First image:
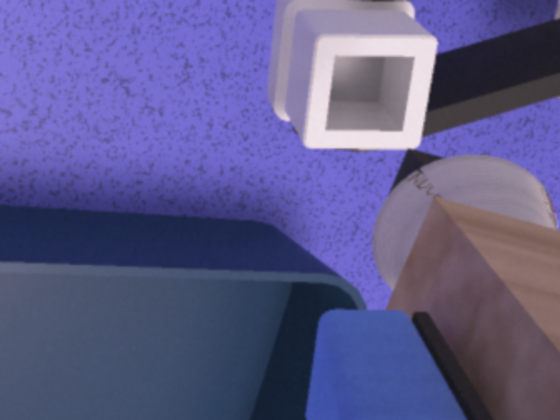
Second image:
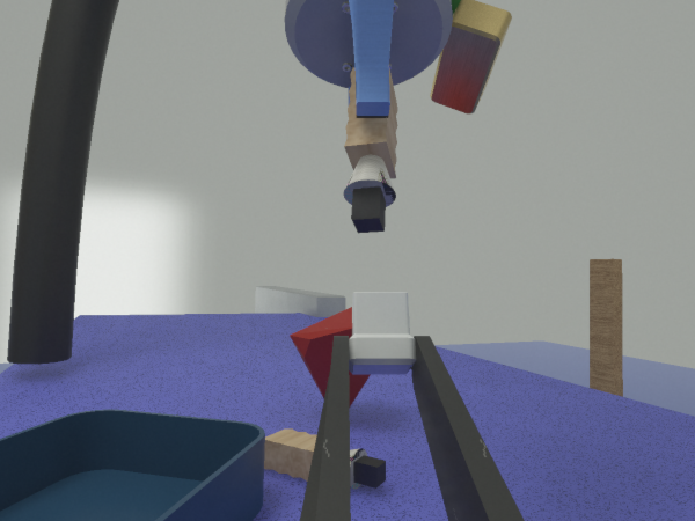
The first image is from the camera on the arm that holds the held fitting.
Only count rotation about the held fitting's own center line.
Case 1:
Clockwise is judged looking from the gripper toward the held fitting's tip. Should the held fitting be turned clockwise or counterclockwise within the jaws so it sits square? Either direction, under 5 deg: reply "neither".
Counterclockwise

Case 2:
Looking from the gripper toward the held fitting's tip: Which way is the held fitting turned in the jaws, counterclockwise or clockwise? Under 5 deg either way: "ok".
Clockwise

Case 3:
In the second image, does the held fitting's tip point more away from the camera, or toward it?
Toward

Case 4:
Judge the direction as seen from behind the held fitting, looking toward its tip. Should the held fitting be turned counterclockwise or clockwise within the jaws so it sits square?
Counterclockwise

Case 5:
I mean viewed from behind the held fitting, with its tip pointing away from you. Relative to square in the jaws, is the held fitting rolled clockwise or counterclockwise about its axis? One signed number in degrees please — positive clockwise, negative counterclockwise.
14
